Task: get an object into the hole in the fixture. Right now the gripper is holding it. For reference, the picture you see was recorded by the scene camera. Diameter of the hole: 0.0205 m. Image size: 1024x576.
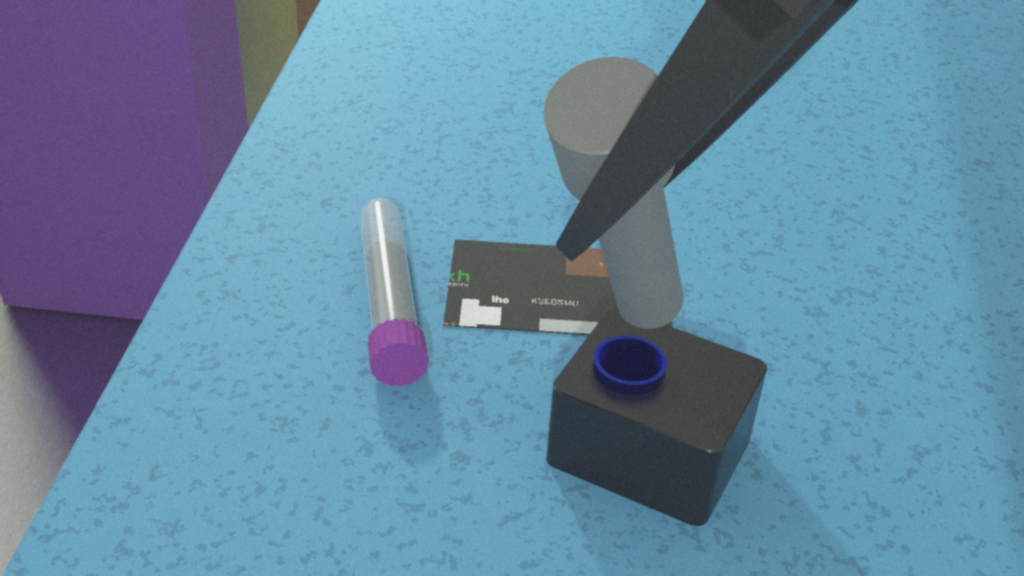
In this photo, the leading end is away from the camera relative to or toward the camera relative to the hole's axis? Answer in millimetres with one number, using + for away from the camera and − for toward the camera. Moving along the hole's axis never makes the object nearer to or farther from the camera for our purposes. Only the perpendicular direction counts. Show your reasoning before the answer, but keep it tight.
Leading end at (650, 301), hole at (630, 359)
Gap along the axis ≈ 26.0 mm
Pushed straight in, it lands at (640, 365)
Its miss has a component of 4.0 px toward the camera
Scale that way ≈ 2.09 px/mm
Offset = 4.0 / 2.09 = 1.9 mm
Answer: -1.9
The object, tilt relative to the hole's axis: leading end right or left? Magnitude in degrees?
right, 11 deg
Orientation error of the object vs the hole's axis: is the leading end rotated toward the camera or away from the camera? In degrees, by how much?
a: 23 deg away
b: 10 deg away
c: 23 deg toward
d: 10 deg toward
a
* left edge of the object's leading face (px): (621, 299)
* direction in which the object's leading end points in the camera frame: [0.21, 0.50, 0.84]
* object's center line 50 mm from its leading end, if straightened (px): (672, 160)
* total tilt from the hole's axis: 26 deg
